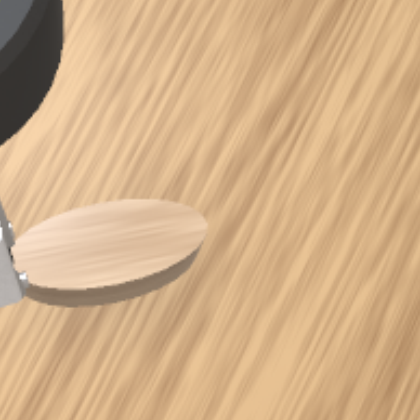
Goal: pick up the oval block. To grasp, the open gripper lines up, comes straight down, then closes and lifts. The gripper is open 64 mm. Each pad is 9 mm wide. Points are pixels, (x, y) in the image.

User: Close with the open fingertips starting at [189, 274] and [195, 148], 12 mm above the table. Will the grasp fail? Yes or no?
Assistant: Yes
